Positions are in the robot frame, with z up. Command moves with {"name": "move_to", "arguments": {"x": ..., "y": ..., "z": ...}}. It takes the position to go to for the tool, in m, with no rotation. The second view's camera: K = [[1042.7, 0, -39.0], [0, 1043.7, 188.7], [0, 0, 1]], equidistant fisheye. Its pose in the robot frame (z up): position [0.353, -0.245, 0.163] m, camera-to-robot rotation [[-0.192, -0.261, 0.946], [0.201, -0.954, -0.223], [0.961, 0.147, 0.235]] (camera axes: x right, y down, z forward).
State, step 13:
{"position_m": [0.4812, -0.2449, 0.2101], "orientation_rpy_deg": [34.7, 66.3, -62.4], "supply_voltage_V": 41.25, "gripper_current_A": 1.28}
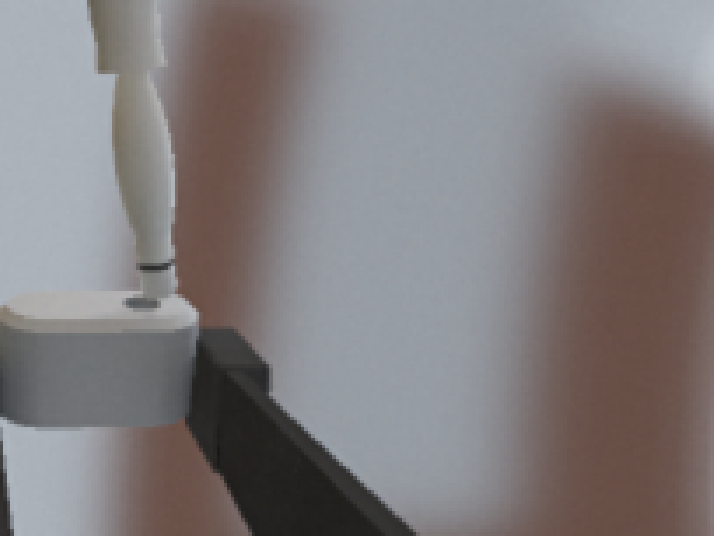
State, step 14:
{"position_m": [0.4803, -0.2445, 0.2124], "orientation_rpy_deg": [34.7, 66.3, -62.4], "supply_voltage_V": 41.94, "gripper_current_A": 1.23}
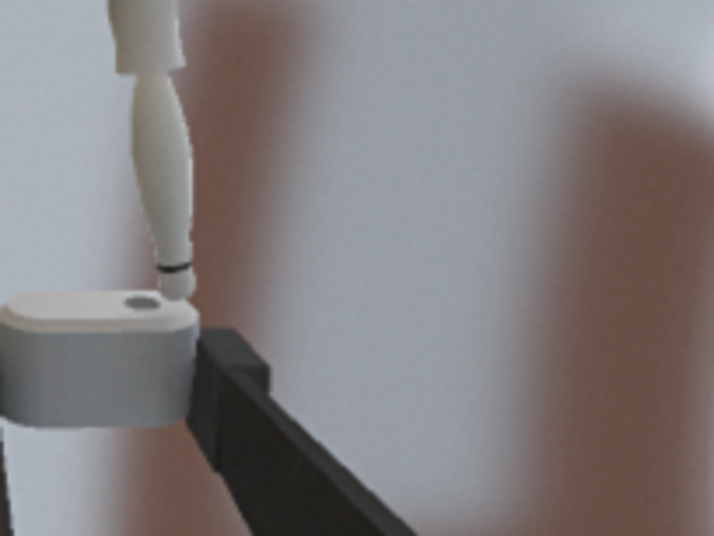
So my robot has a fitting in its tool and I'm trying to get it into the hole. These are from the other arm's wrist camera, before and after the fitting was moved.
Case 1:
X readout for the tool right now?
0.4803 m
